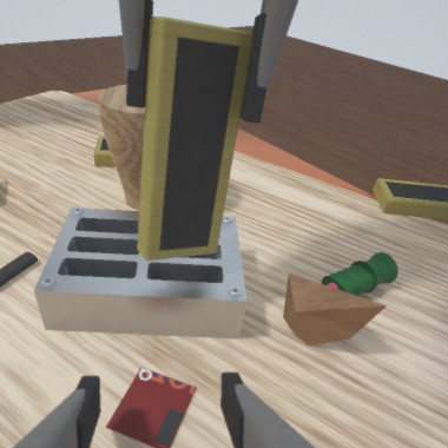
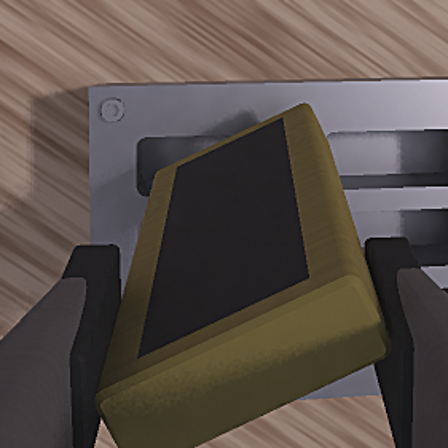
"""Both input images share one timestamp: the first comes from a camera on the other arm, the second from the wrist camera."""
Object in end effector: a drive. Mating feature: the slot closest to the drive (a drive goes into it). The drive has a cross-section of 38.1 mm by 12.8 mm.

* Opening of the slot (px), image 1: (185, 272)
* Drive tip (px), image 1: (177, 251)
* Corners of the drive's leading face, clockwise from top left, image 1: (138, 250), (205, 243), (215, 253), (146, 260)
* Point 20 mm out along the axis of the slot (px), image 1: (187, 241)
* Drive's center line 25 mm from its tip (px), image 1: (183, 202)
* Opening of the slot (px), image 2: (220, 164)
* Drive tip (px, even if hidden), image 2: (242, 160)
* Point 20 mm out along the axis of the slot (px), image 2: (223, 175)
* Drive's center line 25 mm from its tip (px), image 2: (242, 199)
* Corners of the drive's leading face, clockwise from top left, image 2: (157, 174), (305, 104), (326, 147), (179, 216)
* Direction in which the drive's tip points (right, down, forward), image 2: [-0.08, -0.16, 0.98]
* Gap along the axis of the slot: 15.0 mm
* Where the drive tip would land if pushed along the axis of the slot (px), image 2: (238, 154)
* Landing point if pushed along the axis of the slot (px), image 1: (176, 275)

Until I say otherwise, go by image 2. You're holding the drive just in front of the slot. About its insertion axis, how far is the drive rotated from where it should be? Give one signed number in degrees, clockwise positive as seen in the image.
-25°

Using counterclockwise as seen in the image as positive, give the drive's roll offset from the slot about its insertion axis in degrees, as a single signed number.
25

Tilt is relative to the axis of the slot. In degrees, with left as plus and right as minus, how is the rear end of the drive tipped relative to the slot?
+3°

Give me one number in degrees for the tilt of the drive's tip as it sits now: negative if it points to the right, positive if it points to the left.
-3°

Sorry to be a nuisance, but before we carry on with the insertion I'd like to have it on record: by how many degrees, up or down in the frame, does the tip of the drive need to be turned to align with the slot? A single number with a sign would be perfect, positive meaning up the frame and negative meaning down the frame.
-11°

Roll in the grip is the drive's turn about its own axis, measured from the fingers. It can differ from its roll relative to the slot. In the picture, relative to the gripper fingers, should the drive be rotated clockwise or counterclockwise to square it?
It should be rotated clockwise.

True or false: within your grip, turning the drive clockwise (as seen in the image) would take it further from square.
False

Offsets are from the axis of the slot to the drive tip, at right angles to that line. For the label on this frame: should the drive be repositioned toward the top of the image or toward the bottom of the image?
Bottom

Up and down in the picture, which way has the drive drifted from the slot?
Up

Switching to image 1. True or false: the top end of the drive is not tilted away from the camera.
False

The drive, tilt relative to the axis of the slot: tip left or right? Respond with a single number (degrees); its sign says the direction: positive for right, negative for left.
-3

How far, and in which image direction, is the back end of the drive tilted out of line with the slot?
3° to the right
